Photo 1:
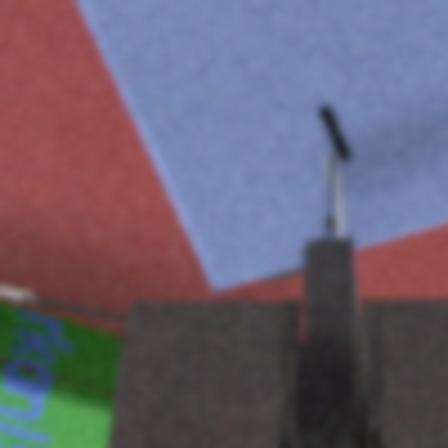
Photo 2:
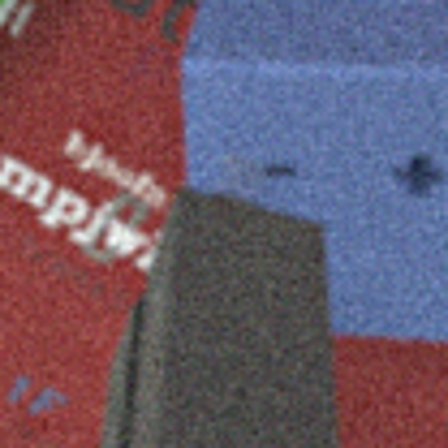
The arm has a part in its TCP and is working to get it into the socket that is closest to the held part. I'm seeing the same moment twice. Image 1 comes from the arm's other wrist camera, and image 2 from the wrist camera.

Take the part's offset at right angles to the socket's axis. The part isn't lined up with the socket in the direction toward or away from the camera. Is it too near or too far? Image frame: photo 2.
Too near

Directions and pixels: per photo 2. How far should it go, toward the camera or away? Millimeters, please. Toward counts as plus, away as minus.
-1 mm

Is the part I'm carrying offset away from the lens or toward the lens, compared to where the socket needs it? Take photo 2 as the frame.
It's offset toward the lens.

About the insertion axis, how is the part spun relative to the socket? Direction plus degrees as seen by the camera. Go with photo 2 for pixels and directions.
CW 15°

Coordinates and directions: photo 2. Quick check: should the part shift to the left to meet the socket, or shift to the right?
It should shift to the right.

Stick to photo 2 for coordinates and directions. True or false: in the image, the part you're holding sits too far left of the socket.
True
